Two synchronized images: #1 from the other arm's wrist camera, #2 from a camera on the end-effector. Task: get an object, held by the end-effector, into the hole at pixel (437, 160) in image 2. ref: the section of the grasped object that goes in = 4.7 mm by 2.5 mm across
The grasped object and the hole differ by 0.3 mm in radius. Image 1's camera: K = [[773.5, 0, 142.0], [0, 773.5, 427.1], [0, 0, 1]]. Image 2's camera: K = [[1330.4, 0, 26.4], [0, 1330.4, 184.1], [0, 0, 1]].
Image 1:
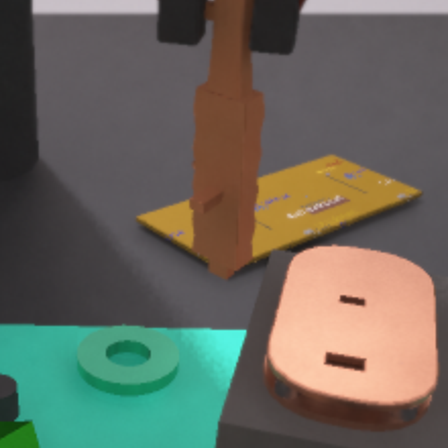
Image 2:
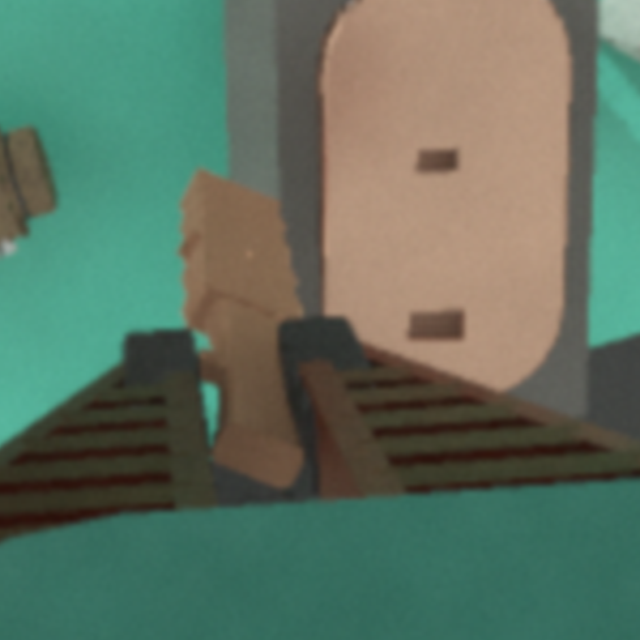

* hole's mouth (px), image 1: [352, 300]
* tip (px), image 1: [221, 273]
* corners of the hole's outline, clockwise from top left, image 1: [340, 294], [365, 299], [365, 306], [339, 302]
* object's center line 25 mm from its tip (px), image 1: [226, 164]
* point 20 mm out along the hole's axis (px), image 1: [374, 210]
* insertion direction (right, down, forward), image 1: [-0.04, 0.76, 0.64]
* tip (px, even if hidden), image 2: [228, 190]
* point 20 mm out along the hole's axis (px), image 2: [476, 197]
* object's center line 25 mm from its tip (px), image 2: [237, 270]
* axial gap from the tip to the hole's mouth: 2.5 mm
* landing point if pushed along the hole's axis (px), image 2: [226, 186]
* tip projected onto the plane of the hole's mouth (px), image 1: [219, 283]
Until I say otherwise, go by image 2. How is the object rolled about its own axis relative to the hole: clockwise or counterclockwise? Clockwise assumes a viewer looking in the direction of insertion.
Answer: clockwise
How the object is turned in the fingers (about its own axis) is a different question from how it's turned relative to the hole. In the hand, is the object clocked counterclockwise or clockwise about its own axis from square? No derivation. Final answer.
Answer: clockwise
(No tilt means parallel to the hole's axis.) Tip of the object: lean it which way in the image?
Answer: Left
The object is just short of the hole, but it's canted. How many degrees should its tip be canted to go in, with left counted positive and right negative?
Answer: +1.8°
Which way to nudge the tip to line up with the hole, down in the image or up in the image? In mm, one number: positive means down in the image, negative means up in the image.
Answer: -3.9
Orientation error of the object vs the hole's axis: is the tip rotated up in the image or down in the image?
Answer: up
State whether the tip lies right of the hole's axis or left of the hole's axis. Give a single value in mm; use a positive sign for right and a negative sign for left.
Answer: -27.8
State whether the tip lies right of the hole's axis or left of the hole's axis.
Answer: left
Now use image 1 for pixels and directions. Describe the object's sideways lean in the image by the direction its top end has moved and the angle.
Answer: Left, 2.6°
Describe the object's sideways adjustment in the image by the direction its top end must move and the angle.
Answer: Right, 2.6°
